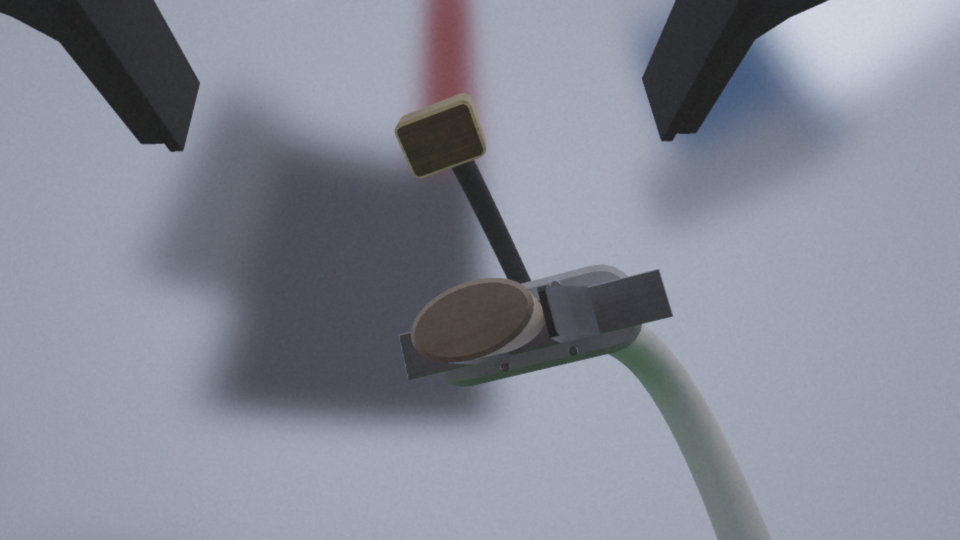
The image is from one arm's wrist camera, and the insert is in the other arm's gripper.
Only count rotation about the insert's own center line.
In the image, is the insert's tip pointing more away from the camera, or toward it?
toward
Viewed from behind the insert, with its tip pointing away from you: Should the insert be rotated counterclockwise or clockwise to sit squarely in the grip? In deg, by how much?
counterclockwise, 6°
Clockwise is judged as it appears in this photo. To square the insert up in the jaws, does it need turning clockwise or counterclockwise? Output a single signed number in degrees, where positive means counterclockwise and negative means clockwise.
-6
